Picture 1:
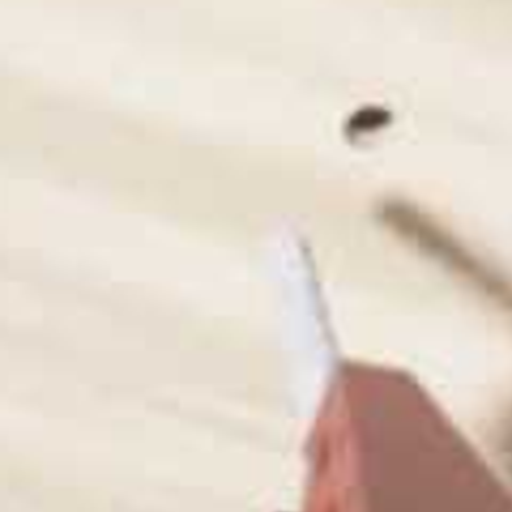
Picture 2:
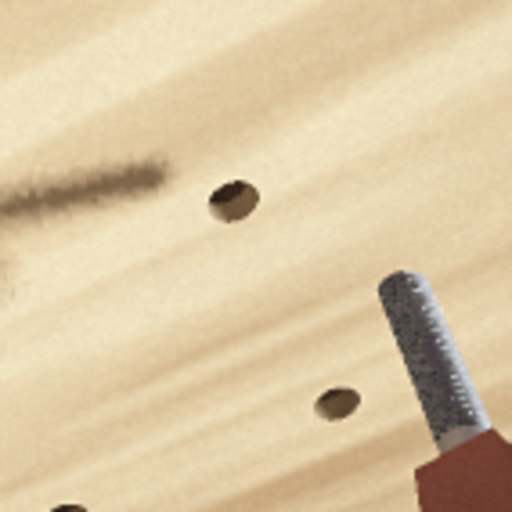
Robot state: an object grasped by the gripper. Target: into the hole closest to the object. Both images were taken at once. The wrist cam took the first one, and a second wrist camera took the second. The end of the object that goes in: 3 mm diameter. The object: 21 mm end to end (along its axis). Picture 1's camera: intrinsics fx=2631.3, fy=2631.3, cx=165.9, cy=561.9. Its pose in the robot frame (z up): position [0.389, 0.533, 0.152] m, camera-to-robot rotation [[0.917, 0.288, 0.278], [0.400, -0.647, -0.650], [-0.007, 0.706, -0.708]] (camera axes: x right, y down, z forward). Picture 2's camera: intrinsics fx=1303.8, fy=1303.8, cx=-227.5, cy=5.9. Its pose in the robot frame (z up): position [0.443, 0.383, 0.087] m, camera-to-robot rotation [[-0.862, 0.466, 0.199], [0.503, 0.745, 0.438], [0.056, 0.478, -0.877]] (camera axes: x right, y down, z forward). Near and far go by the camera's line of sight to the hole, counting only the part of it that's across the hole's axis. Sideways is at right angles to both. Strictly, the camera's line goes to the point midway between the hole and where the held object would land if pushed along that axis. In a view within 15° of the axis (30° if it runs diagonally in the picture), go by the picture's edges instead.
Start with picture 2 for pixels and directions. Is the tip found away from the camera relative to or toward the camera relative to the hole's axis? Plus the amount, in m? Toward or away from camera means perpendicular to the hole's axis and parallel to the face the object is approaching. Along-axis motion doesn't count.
toward, 0.0007 m
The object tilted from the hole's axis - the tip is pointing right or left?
right
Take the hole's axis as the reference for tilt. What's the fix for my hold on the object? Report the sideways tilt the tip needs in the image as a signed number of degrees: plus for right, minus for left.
-10°
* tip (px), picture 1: (284, 249)
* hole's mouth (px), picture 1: (370, 128)
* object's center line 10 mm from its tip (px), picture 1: (316, 369)
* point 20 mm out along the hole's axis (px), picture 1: (387, 333)
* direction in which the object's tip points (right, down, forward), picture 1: [-0.15, -0.75, 0.64]
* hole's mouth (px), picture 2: (233, 201)
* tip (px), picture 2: (402, 286)
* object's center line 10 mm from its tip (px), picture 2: (459, 424)
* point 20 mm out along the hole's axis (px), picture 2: (363, 418)
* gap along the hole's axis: 0.0138 m
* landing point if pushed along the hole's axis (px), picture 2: (306, 152)
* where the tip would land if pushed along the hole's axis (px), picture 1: (278, 112)
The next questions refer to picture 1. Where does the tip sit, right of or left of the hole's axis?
left
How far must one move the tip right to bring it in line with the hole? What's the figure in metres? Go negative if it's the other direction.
+0.0057
